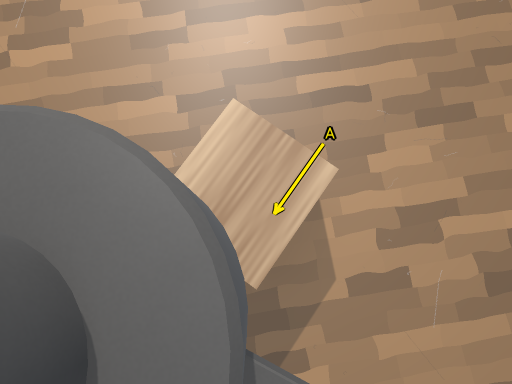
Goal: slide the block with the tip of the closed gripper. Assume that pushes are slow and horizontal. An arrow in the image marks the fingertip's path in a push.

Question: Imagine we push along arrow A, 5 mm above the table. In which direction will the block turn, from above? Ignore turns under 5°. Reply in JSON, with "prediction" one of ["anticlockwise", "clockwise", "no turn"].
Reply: {"prediction": "clockwise"}
